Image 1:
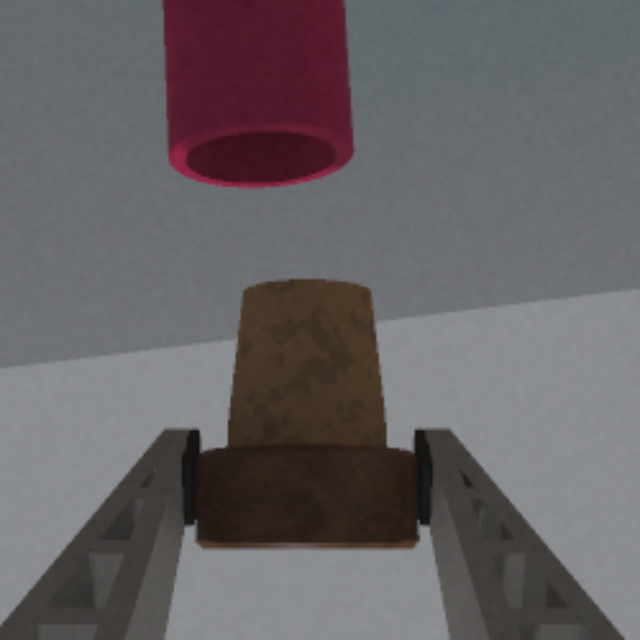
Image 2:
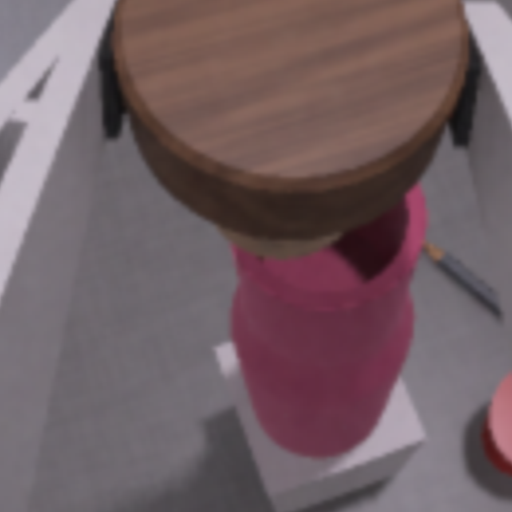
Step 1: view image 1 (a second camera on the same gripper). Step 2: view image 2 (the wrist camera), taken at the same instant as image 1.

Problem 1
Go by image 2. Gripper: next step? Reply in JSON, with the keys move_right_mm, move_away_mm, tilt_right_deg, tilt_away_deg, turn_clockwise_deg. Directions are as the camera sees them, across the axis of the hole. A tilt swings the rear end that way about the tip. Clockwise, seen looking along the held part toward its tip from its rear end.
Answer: {"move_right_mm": 6.5, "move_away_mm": 5.5, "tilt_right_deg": -3, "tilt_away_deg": 0, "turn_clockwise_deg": 0}
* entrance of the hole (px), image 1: (261, 159)
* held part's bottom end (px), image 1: (307, 293)
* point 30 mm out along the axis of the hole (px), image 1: (270, 332)
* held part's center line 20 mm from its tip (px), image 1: (307, 417)
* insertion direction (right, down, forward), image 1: [-0.05, -0.99, 0.16]
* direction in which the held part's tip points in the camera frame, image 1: [0.00, -0.99, 0.16]
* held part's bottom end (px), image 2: (281, 185)
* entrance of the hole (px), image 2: (326, 214)
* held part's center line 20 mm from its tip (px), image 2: (285, 117)
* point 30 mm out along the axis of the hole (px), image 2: (329, 130)
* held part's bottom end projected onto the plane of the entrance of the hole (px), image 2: (285, 247)
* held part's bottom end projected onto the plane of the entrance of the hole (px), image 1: (299, 145)

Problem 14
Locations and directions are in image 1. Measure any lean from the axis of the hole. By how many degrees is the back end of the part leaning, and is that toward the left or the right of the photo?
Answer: 3°, toward the left.
